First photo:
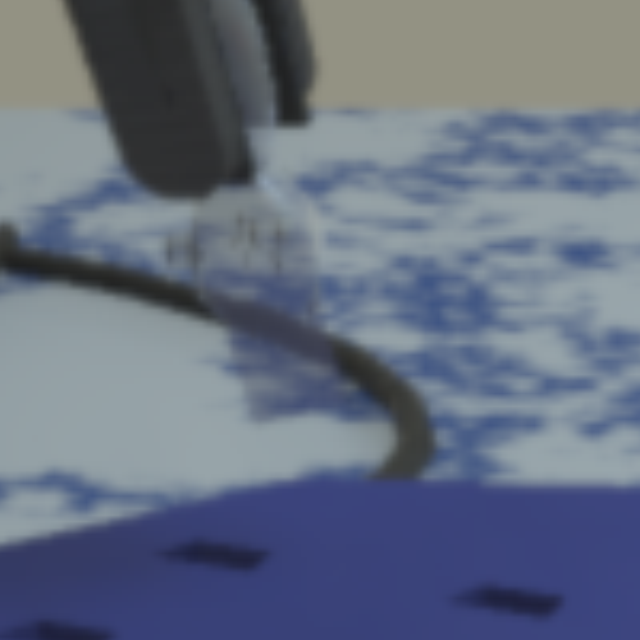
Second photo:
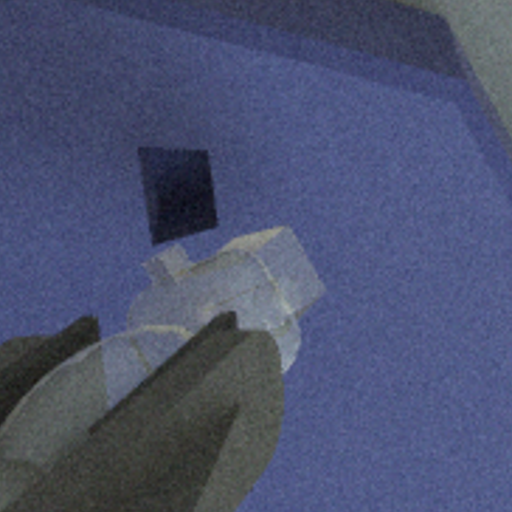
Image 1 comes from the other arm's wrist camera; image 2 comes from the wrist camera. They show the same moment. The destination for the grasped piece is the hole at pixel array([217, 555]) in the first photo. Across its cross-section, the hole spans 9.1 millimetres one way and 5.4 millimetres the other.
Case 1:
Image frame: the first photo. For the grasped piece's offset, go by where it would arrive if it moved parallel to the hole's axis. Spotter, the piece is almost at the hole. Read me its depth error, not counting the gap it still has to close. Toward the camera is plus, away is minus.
-5.3 mm
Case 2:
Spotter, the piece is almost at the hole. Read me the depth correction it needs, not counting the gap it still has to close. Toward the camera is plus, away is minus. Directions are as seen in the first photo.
+5.3 mm
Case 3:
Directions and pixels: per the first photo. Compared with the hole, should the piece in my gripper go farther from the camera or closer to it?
It should go closer to the camera.
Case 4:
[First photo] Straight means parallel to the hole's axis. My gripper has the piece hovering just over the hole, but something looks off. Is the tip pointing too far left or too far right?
Too far right.
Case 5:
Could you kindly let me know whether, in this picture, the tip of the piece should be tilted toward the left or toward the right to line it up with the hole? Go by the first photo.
The tip should be tilted toward the left.
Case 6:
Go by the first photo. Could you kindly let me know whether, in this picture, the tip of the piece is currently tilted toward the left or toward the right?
The tip is tilted toward the right.
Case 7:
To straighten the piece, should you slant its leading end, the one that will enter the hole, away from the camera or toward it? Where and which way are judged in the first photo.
toward
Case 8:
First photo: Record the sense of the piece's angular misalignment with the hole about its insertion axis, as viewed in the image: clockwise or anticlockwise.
anticlockwise
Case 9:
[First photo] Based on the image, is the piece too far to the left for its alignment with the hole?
No
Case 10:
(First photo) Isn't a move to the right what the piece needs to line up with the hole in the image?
No
